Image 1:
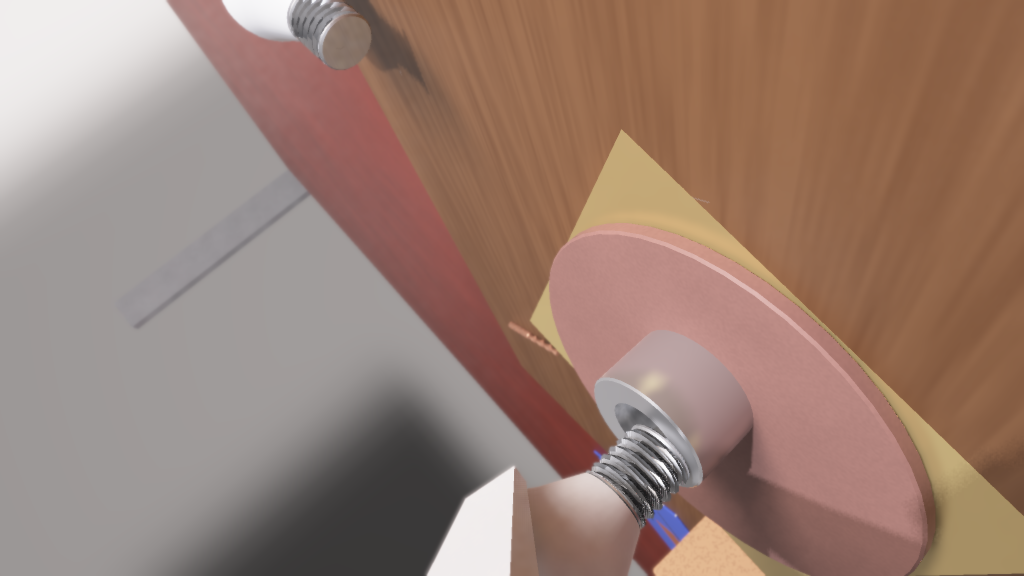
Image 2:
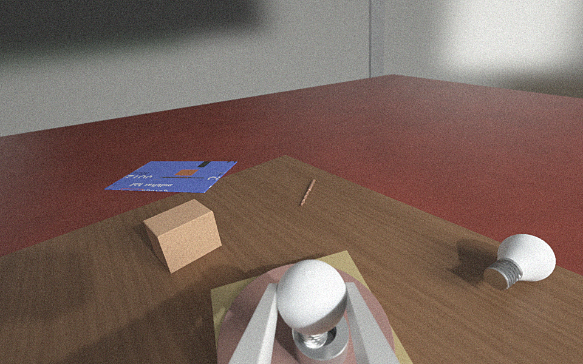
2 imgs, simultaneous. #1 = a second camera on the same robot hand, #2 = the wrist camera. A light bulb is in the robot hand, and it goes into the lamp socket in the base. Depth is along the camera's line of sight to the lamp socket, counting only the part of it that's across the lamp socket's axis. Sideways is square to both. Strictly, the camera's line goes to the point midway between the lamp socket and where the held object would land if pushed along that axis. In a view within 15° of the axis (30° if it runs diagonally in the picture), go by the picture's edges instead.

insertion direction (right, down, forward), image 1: [0.73, -0.58, 0.36]
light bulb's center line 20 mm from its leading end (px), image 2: (311, 310)
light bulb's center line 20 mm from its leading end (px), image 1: (586, 527)
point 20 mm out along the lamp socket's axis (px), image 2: (320, 305)
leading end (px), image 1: (661, 451)
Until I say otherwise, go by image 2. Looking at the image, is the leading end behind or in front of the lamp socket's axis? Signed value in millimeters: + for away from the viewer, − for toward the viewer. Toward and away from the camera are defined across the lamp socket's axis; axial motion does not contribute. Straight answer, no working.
-2.3
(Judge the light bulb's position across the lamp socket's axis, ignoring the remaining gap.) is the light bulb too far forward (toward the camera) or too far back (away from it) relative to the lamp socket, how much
too far forward, 2.3 mm
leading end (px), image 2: (312, 334)
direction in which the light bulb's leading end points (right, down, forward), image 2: [0.04, 0.80, 0.60]
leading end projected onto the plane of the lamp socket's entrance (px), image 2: (312, 334)
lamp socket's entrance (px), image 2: (320, 329)
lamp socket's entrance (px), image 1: (644, 434)
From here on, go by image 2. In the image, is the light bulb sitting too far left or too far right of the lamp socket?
Left
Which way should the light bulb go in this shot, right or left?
It should go right.
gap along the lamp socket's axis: 0.2 mm
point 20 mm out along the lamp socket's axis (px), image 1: (569, 508)
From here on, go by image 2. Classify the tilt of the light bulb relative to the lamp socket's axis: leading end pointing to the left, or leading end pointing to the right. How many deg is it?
0.1° left
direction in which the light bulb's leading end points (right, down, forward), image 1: [0.73, -0.58, 0.36]
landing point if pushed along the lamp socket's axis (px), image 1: (661, 450)
